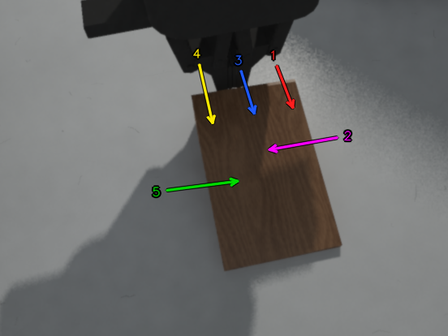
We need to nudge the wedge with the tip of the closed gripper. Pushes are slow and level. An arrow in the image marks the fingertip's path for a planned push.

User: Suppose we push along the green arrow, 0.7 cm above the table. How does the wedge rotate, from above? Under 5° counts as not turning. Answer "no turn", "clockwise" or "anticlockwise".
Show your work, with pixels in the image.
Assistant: The push goes from [167, 190] to [237, 181].
In the image, it goes mostly right.
The center of mass is at [256, 152].
The push's line passes below the center of mass.
Pushing right, below the center of mass, turns it counterclockwise.
Answer: anticlockwise
